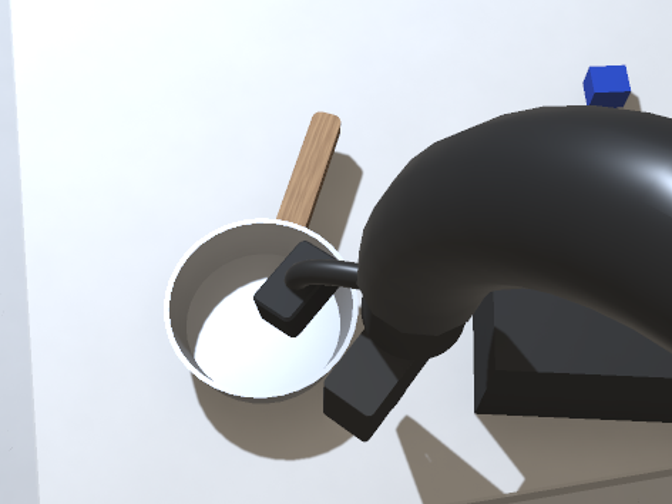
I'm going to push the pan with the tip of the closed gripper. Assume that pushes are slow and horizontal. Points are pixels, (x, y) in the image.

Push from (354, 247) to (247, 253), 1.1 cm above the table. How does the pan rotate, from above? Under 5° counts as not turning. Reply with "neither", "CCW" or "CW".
CCW
